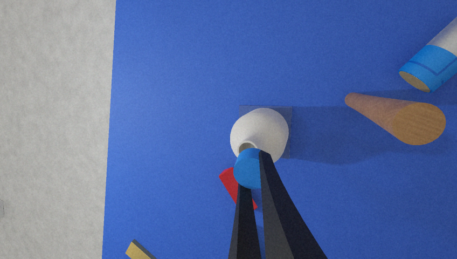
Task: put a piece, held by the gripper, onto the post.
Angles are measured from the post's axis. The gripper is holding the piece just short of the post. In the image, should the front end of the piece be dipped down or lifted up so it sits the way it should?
down
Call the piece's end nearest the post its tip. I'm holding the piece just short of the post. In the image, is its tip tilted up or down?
Up
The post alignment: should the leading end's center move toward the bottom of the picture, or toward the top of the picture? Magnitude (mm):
0.1 mm up
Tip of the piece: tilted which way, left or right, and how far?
6° to the left
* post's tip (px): [247, 151]
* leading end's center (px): [253, 162]
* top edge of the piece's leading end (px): [253, 147]
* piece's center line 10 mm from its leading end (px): [252, 170]
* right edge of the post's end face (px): [258, 152]
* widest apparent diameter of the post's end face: 23 px
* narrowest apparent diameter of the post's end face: 21 px
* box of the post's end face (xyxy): [236, 140, 258, 162]
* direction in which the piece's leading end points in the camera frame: [0.22, -0.40, 0.89]
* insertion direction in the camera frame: [0.33, -0.20, 0.92]
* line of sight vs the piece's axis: 33°
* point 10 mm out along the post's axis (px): [244, 155]
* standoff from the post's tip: 24.7 mm
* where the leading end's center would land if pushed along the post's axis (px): [260, 153]
